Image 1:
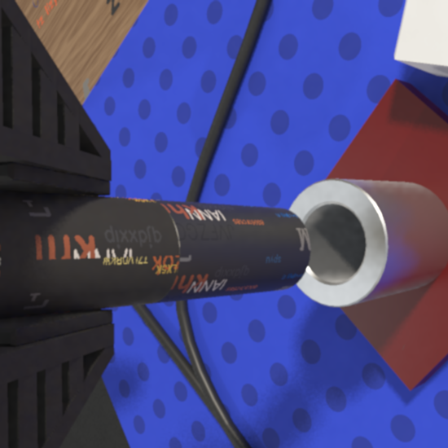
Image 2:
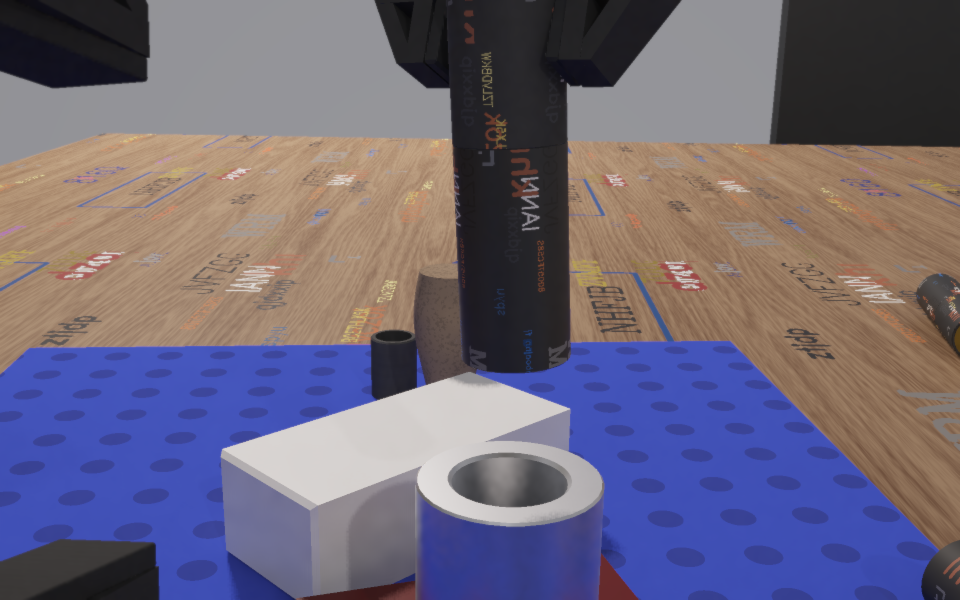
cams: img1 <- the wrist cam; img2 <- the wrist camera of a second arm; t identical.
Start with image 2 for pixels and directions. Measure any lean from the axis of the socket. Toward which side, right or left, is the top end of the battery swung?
left
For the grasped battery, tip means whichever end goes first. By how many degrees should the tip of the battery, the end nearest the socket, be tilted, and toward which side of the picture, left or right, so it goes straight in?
3° to the left
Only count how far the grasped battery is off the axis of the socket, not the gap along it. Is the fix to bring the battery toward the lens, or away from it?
Toward the lens, 1.1 mm.
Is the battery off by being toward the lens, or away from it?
Away from the lens, 1.1 mm.
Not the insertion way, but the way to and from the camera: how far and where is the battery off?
1.1 mm too far from the camera
